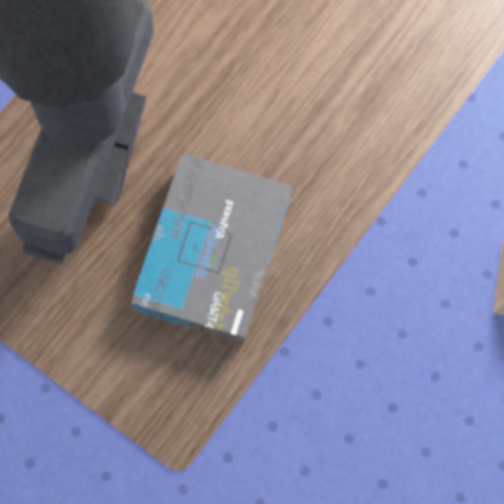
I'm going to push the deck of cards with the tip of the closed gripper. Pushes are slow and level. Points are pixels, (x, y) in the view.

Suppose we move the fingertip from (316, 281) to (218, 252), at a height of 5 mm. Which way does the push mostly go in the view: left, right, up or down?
left

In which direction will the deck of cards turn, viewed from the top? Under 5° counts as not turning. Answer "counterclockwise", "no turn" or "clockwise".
no turn
